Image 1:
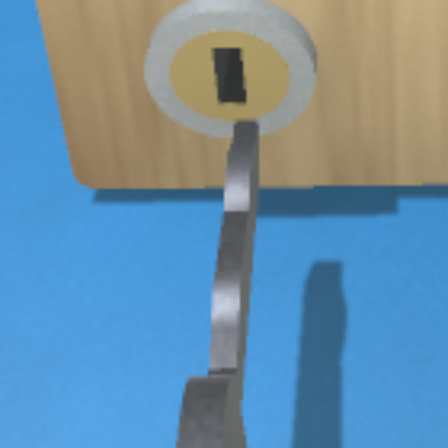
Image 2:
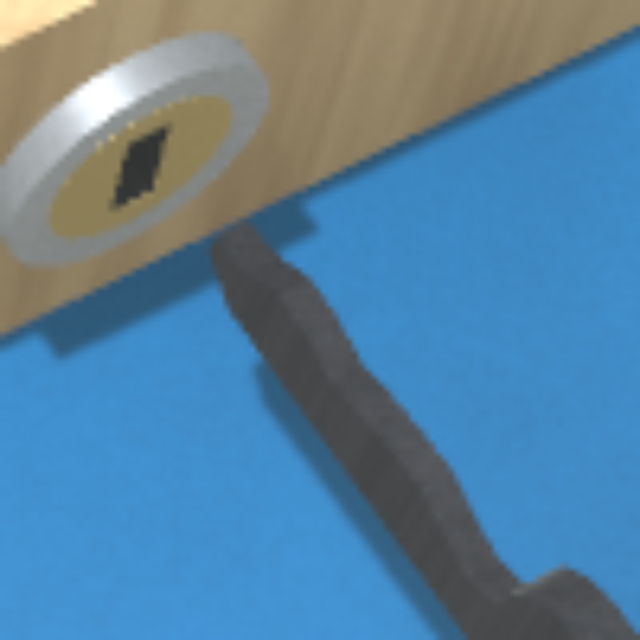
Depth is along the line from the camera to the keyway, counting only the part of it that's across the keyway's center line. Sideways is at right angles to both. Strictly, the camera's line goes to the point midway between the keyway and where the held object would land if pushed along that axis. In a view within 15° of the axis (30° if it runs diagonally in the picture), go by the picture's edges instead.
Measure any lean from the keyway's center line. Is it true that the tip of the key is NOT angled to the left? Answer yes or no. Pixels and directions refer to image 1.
no
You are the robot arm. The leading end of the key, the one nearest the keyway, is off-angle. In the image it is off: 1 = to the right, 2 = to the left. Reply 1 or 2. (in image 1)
2
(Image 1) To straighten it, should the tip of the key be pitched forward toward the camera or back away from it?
The tip should be pitched back away from the camera.
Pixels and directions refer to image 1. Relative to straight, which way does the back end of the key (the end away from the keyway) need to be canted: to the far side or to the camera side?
Camera side
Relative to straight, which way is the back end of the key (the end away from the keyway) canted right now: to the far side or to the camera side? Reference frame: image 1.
Far side
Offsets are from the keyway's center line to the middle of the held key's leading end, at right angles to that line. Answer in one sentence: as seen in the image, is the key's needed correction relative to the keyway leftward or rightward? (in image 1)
Its needed correction is leftward.
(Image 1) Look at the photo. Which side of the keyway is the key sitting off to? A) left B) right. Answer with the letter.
B
